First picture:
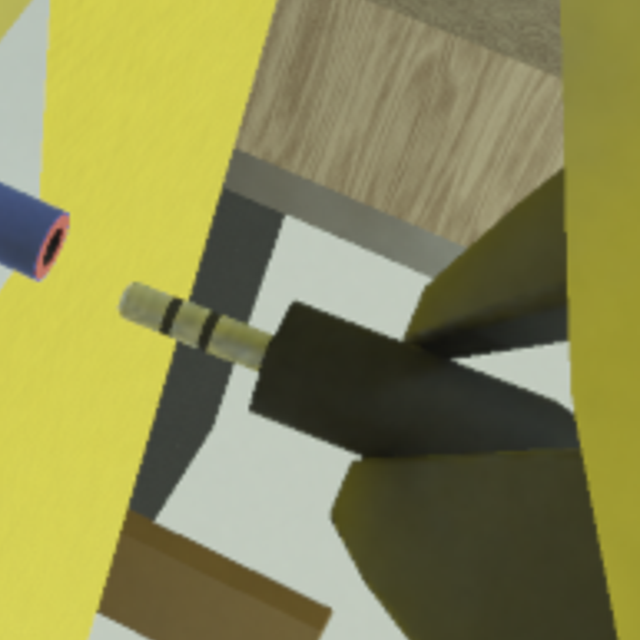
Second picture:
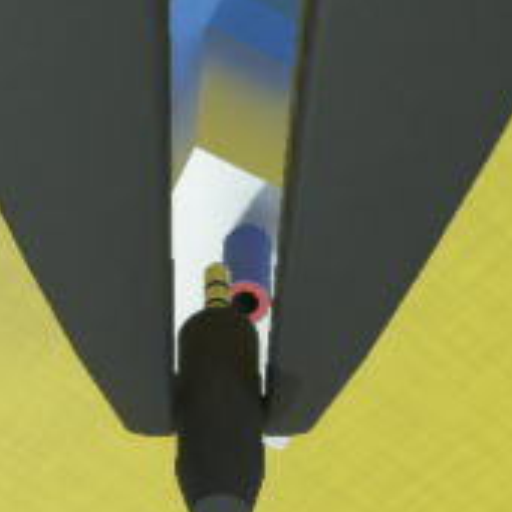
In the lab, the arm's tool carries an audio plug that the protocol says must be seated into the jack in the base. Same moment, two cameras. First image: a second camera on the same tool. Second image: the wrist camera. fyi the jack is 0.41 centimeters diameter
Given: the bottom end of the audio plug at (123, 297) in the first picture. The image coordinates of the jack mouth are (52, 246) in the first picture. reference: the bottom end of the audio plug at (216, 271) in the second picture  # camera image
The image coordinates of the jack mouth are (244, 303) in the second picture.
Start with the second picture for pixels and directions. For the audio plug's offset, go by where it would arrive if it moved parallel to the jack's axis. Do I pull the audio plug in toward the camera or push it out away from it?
Push it out away from the camera, 12.9 mm.
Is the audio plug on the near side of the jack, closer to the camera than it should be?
Yes
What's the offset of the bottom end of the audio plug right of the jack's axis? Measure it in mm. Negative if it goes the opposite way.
-4.1
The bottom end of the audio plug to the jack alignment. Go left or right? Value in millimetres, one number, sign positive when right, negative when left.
4.1
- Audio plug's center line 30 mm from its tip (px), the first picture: (448, 425)
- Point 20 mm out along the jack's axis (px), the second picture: (240, 397)
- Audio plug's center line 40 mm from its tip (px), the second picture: (220, 490)
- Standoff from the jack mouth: 11.5 mm
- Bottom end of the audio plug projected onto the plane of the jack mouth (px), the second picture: (220, 218)
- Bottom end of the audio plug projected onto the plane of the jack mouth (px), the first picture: (9, 245)
